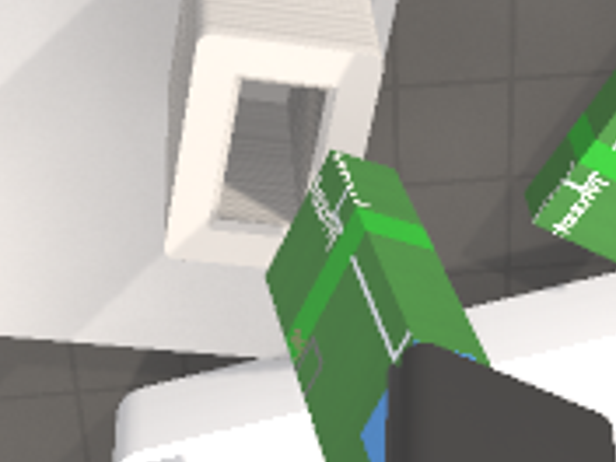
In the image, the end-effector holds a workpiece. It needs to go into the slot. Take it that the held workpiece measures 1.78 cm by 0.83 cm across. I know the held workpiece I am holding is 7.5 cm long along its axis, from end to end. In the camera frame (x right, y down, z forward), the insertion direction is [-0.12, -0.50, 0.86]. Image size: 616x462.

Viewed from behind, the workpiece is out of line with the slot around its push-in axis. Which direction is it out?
Clockwise
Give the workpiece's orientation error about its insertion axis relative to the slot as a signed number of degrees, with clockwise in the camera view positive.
16°
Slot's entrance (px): (271, 159)
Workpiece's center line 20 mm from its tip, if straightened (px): (342, 329)
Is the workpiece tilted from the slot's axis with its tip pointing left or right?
Left
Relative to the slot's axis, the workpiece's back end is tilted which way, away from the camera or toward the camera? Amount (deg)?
0°
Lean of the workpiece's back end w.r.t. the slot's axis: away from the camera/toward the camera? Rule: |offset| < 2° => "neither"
neither
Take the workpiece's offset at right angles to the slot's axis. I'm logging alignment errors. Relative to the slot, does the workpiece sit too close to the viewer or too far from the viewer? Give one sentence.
It sits too far from the viewer.
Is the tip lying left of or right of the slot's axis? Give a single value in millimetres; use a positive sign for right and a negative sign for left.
5.9
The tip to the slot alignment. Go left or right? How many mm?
Left, 5.9 mm
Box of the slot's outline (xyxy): [216, 83, 328, 232]
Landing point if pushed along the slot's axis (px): (323, 180)
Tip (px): (328, 221)
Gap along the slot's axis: 8.6 mm
